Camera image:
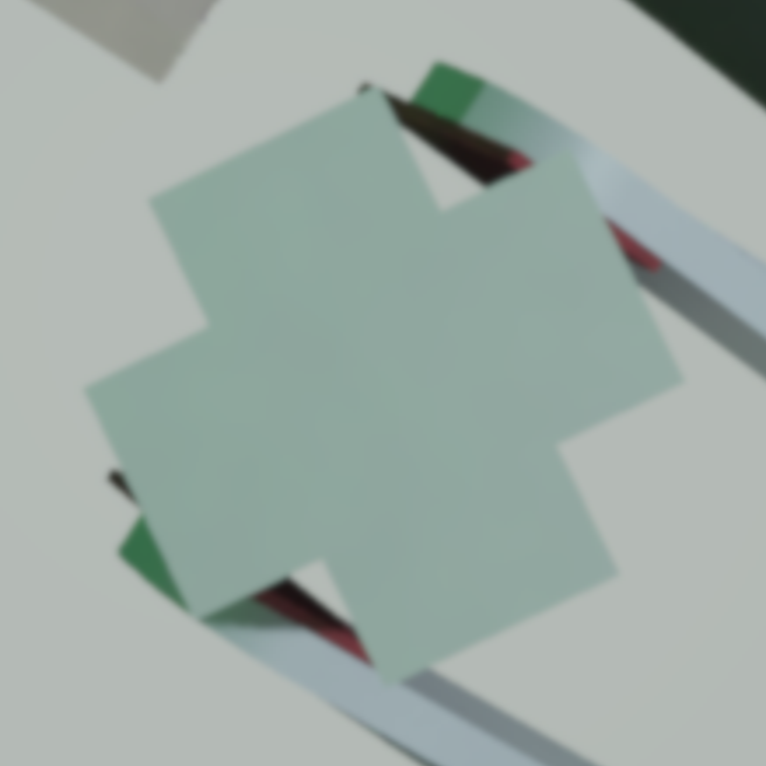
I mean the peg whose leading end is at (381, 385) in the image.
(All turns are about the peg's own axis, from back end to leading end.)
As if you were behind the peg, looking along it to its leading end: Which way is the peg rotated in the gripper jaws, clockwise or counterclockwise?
counterclockwise

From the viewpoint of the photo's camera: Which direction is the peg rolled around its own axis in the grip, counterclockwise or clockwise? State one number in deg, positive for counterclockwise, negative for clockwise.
-30.9

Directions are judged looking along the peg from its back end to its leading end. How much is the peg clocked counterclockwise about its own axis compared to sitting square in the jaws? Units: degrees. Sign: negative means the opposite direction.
30.9

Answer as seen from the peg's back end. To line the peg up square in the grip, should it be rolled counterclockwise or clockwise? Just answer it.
clockwise
